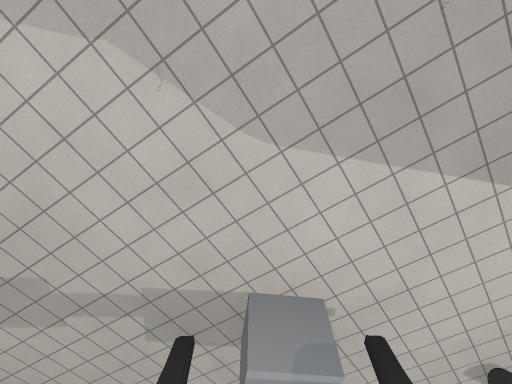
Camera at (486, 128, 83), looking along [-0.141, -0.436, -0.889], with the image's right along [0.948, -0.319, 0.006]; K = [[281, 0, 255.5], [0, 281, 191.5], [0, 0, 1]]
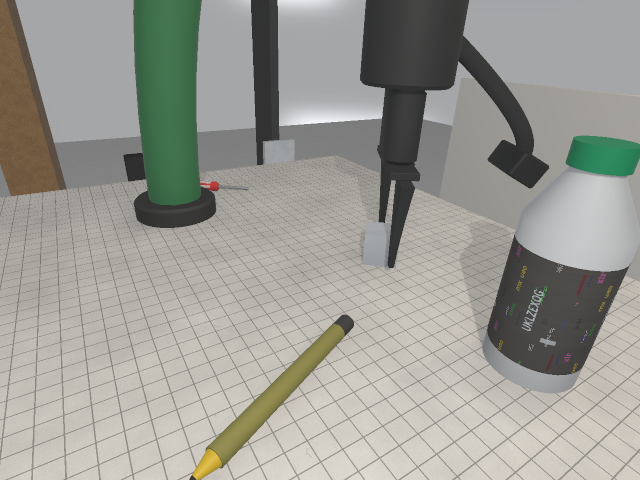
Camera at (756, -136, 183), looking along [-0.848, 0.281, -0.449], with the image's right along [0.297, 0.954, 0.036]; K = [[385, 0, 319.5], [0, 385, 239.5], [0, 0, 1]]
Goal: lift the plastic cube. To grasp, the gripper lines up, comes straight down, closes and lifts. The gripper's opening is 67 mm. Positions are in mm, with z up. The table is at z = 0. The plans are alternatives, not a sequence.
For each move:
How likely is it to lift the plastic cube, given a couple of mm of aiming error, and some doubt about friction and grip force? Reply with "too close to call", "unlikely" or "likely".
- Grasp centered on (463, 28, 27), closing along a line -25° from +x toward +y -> likely
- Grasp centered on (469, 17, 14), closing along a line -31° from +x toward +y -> likely
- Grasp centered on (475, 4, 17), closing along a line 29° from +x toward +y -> unlikely
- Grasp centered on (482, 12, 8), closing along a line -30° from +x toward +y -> unlikely
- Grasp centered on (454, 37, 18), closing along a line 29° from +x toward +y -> unlikely
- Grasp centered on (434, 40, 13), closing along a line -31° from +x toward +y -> unlikely
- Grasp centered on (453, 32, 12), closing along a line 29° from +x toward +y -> unlikely
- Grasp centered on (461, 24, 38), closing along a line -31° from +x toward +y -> unlikely
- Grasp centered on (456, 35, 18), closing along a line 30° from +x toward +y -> unlikely
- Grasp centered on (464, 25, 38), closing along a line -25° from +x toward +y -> unlikely
